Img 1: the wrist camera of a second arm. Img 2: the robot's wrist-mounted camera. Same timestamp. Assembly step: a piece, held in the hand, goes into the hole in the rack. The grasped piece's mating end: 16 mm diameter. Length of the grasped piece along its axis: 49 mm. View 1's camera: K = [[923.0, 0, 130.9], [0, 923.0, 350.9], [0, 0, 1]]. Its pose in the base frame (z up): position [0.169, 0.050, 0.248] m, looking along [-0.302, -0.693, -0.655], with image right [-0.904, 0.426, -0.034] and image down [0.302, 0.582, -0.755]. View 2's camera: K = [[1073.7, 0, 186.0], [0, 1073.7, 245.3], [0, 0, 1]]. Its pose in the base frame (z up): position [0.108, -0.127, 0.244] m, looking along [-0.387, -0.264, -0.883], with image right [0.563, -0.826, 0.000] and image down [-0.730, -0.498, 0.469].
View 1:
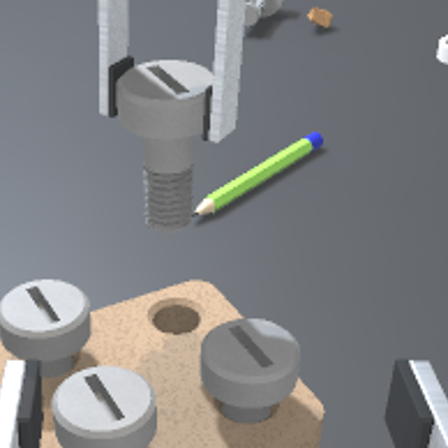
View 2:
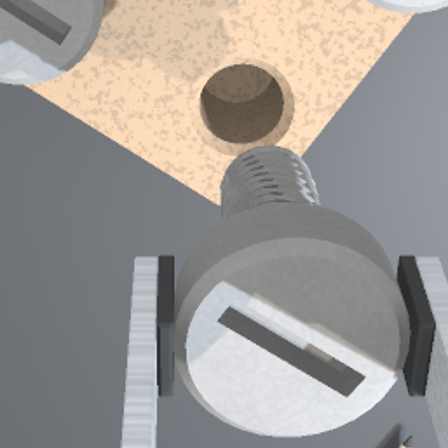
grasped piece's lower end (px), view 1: [168, 220]
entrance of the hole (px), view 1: [176, 315]
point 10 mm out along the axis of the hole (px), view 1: [176, 293]
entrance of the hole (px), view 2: [241, 108]
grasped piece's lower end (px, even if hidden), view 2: [267, 187]
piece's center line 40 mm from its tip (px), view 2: [286, 312]
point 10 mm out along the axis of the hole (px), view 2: [244, 126]
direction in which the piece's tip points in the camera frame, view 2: [0.00, -0.47, 0.88]
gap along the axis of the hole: 40 mm
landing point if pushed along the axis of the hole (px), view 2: [253, 103]
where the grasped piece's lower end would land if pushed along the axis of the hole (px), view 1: [169, 315]
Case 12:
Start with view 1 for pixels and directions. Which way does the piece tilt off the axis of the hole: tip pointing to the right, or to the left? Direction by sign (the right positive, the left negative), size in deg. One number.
0
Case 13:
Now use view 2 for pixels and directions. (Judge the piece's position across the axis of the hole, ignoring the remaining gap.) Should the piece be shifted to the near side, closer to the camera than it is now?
No
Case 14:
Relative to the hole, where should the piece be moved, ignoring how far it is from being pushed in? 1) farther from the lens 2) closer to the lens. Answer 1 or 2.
1
